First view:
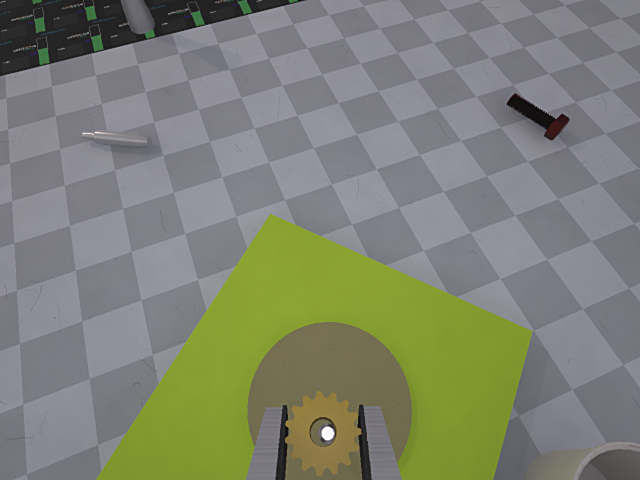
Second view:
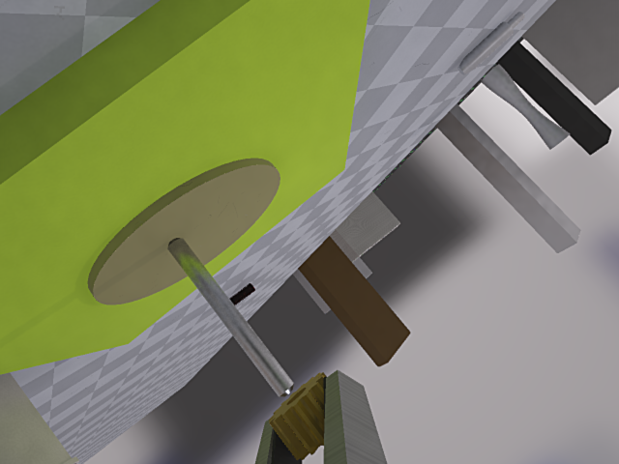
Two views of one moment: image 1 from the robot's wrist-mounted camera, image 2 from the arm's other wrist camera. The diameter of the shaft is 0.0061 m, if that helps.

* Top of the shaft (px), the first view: (327, 433)
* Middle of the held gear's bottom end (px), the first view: (322, 433)
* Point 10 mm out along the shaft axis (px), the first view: (328, 432)
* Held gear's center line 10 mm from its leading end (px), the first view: (322, 432)
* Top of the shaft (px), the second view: (288, 392)
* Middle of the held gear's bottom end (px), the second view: (296, 396)
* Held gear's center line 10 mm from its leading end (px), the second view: (316, 422)
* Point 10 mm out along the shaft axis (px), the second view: (308, 419)
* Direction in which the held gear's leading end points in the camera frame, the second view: [-0.63, -0.76, 0.15]
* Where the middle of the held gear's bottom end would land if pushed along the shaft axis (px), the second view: (291, 390)
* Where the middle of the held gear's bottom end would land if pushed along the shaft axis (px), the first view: (322, 433)
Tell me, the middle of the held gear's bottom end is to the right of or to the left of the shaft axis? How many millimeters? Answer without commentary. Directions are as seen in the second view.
Right, 1.2 mm
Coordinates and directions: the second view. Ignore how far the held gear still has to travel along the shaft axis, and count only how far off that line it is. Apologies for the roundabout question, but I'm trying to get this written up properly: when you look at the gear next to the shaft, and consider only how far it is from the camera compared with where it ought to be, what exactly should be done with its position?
Move it farther from the camera
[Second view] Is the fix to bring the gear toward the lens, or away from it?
Away from the lens, 0.9 mm.
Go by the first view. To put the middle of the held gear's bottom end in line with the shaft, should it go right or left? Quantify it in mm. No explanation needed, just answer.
Right, 1.6 mm
